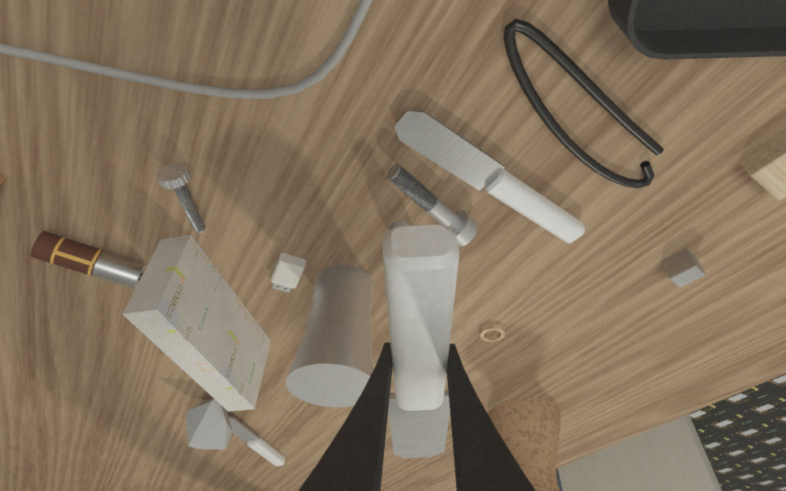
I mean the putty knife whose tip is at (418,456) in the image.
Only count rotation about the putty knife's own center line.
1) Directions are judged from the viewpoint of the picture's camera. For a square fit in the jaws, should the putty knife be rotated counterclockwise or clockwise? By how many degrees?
Clockwise, 5°
